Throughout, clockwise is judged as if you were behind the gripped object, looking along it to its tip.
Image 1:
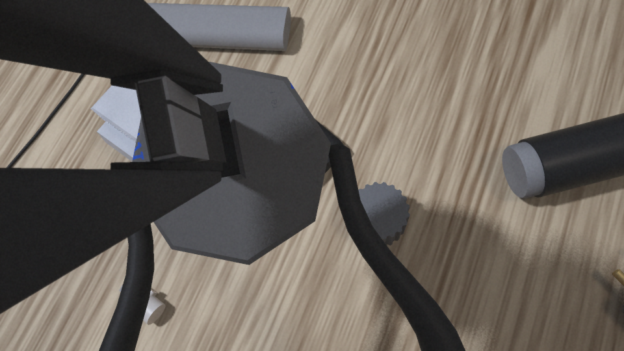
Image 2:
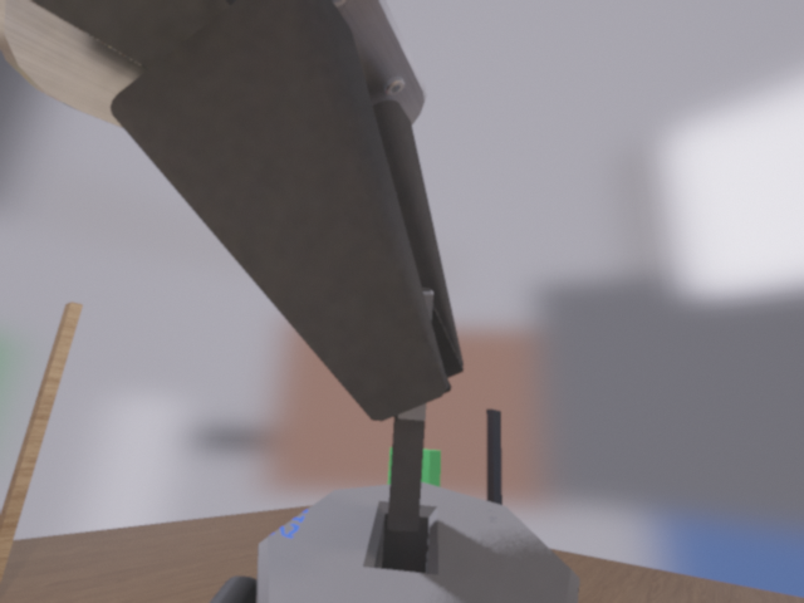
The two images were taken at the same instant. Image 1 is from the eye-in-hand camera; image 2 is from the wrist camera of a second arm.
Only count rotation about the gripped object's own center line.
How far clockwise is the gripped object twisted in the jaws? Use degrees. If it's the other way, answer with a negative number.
-11

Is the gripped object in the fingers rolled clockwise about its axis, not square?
no

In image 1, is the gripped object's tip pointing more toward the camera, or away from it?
away
